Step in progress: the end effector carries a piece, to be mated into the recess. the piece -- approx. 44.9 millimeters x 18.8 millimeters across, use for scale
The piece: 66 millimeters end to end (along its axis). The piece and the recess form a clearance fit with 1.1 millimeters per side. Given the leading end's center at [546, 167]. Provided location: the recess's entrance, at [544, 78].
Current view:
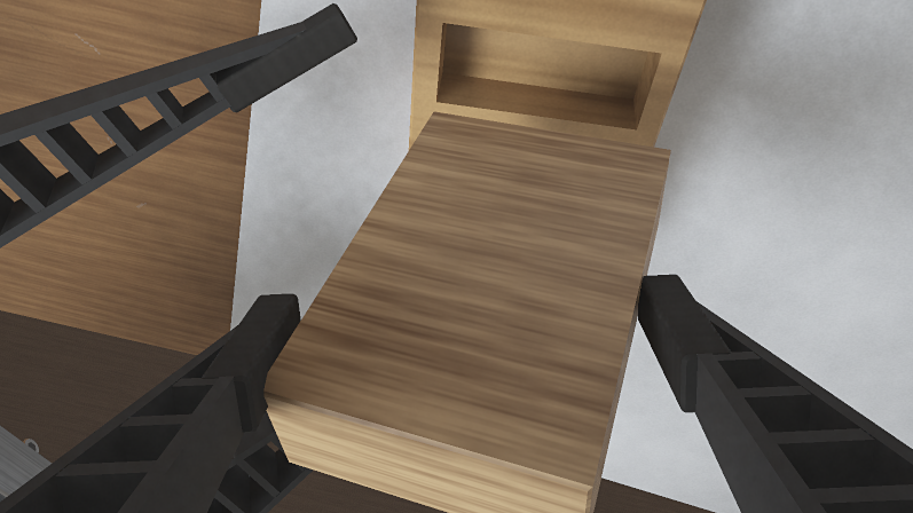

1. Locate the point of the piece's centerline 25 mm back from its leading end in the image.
[509, 258]
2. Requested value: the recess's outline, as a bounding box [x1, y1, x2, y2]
[436, 22, 662, 129]
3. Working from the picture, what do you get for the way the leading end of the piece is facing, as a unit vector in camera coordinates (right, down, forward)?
[0.32, -0.65, 0.68]
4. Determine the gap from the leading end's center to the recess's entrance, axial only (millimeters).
30
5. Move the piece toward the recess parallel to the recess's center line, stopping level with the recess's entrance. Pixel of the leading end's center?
[549, 79]
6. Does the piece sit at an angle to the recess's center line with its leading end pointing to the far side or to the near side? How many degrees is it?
1 degree to the far side
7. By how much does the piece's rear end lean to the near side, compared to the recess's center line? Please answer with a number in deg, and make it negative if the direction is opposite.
1
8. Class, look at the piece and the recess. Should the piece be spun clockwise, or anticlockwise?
clockwise
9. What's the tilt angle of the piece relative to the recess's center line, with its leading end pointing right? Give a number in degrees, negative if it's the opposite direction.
14
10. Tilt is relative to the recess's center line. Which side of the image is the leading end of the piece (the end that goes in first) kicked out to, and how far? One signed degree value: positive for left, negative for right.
-14°
